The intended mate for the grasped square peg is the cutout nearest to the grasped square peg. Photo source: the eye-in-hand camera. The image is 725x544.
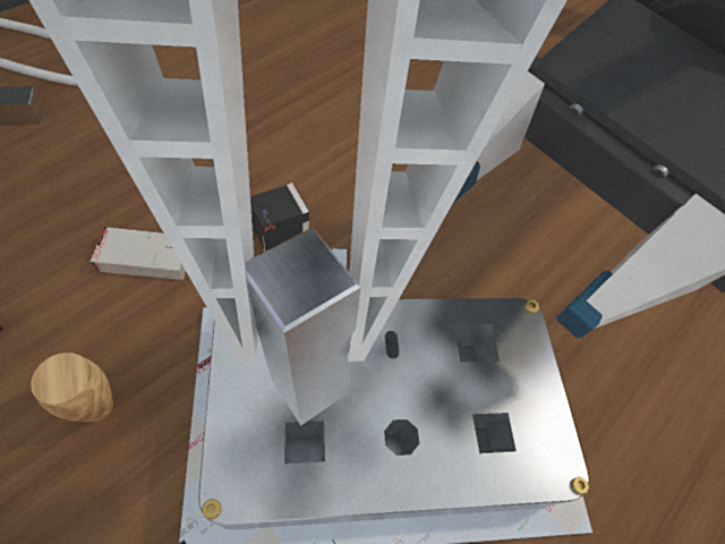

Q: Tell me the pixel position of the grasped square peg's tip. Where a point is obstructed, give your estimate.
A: [309, 387]

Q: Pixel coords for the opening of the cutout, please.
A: [304, 441]

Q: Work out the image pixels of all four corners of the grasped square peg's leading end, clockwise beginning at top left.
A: [274, 380], [317, 354], [344, 393], [301, 422]

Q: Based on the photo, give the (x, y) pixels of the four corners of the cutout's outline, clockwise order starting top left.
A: [284, 422], [324, 420], [325, 461], [284, 464]

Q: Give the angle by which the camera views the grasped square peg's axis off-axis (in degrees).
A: 18°

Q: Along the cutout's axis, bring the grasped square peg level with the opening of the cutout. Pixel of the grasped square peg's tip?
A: [306, 437]

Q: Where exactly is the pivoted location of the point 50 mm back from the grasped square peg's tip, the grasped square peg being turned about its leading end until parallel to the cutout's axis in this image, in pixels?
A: [314, 310]

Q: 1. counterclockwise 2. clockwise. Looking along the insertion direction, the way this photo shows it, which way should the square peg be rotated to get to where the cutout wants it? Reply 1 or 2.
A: 2

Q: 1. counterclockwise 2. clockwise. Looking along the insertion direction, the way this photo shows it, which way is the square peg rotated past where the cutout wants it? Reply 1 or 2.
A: 1

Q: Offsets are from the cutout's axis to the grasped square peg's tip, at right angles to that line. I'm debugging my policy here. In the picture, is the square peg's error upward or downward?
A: Upward

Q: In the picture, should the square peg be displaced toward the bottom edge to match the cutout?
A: Yes

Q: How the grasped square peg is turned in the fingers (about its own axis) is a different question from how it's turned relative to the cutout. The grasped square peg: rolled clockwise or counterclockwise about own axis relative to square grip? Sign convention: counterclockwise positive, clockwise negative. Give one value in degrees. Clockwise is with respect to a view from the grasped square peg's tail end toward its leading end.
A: +32

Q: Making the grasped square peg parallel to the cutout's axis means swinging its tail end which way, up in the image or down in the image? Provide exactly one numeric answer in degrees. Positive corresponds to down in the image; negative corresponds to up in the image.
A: 0

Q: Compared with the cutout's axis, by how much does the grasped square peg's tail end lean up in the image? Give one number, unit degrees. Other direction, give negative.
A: 0

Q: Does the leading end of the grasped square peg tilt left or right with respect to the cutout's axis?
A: Right

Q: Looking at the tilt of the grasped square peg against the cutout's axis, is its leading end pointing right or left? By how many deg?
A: Right, 3°
